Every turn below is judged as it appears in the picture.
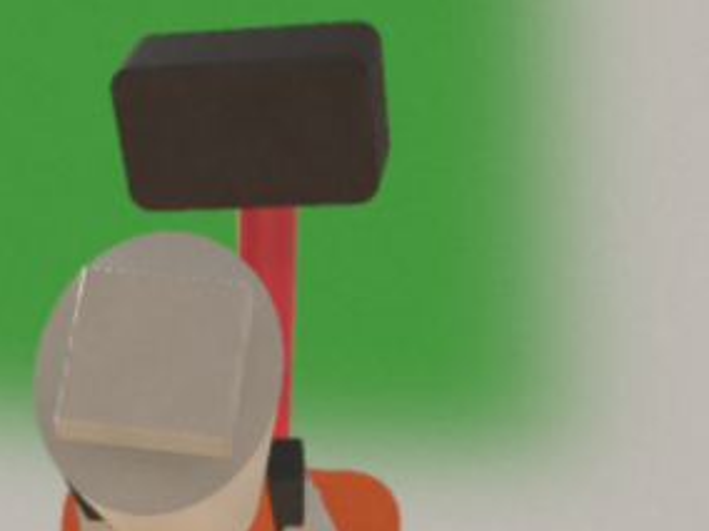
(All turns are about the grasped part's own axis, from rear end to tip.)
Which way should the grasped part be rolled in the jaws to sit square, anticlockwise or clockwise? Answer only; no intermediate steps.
Anticlockwise

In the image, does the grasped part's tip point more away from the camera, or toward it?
Toward
